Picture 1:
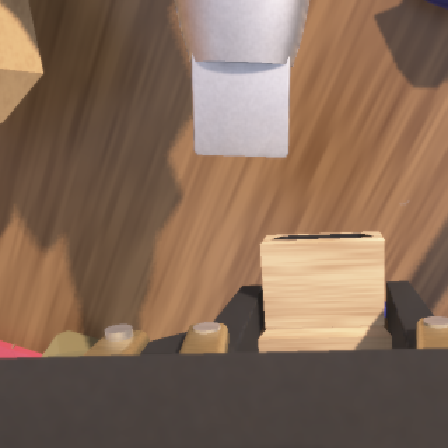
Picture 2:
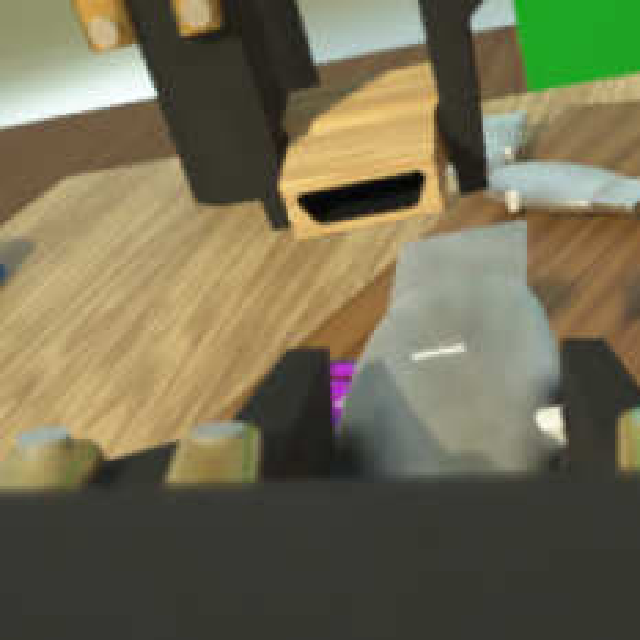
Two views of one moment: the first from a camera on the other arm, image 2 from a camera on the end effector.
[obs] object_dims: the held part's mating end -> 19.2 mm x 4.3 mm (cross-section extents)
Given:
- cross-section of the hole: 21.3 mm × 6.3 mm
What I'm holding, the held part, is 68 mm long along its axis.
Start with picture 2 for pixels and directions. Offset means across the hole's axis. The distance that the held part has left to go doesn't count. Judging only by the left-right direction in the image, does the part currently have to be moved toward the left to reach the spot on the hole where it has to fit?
Yes

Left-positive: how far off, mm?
-16.1 mm

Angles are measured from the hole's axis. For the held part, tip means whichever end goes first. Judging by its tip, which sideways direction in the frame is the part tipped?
Right

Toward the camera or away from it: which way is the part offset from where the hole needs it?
Toward

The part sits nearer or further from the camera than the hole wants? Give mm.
Nearer, 2.1 mm.
